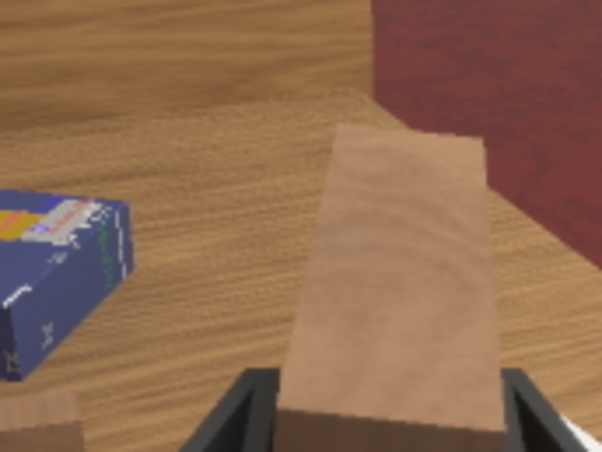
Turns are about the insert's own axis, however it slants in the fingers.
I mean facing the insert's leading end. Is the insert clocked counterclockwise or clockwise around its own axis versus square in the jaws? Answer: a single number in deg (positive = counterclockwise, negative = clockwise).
+5.7
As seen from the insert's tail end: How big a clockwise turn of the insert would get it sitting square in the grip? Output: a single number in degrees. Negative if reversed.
-5.7
